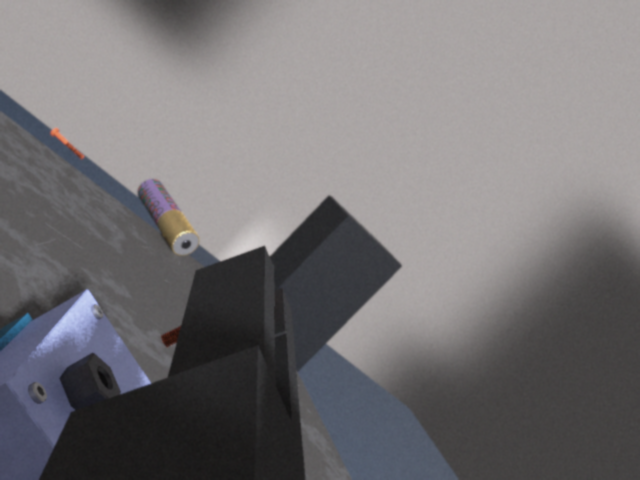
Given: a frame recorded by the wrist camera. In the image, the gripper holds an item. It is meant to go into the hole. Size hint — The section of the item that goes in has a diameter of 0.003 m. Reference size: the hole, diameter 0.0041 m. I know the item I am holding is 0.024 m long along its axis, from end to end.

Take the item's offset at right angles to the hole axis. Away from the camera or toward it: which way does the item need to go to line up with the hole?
toward
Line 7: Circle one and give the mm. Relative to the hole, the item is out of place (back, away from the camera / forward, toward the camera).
Back, away from the camera, 0.9 mm
